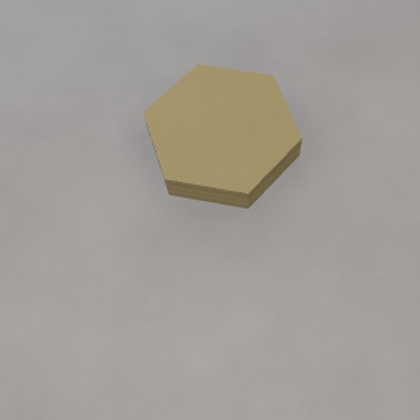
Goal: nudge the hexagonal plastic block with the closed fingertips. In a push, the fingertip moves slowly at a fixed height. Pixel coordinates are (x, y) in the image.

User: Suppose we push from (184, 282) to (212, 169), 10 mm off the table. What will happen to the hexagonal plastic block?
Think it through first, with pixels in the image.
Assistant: In the image, it goes mostly up.
The center of mass is at (222, 134).
The push's line passes through the center of mass.
Pushing up, through the center of mass, slides it with almost no turn.
Answer: It slides along with almost no turn.
